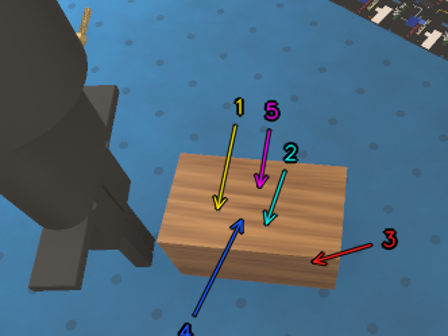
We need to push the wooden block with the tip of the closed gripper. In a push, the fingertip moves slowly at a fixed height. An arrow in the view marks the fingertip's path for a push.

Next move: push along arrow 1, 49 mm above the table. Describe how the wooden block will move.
It slides, and turns counterclockwise by about 35° (seen from above).
